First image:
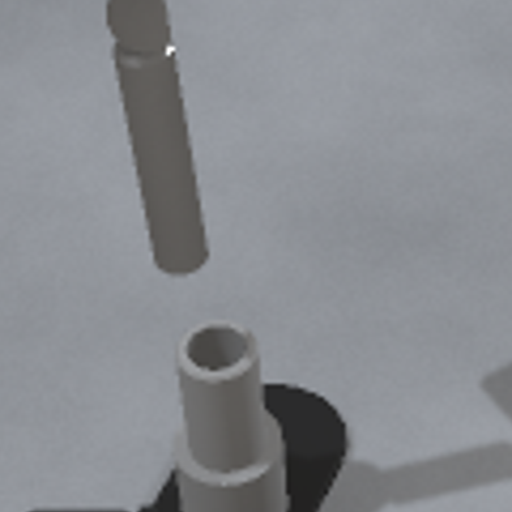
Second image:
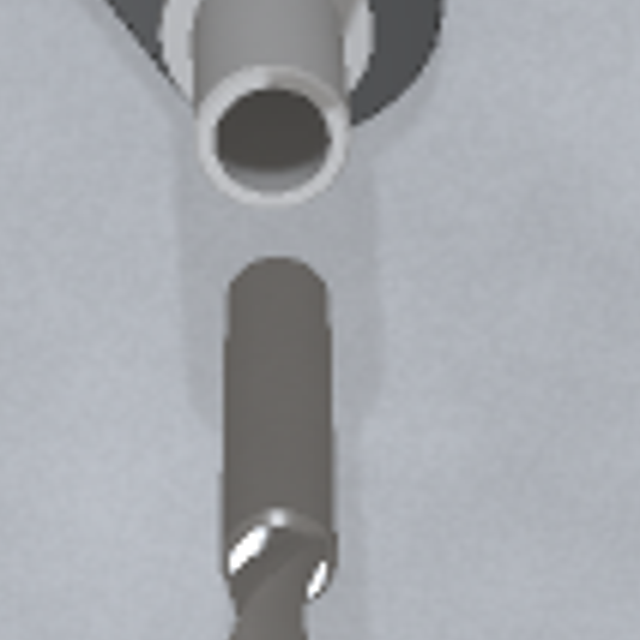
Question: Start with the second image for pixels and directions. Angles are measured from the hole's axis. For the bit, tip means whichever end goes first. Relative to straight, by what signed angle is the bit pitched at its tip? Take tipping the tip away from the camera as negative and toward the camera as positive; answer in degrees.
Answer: +2°

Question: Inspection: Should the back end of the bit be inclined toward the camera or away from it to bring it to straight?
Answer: The back end should be inclined 2° toward the camera.

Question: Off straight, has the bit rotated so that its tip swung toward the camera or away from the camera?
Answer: Toward the camera

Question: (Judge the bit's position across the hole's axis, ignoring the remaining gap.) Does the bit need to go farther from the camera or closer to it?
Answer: Closer to the camera, by 3 mm.
